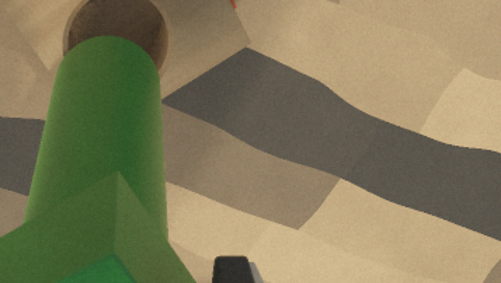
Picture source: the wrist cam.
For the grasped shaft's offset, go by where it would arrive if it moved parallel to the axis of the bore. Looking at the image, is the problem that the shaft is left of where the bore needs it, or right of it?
It's left of it.
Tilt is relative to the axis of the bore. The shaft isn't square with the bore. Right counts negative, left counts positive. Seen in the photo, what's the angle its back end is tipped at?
3.1°
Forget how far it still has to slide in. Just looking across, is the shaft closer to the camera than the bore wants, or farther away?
farther away
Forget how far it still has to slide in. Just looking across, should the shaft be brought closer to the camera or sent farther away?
closer
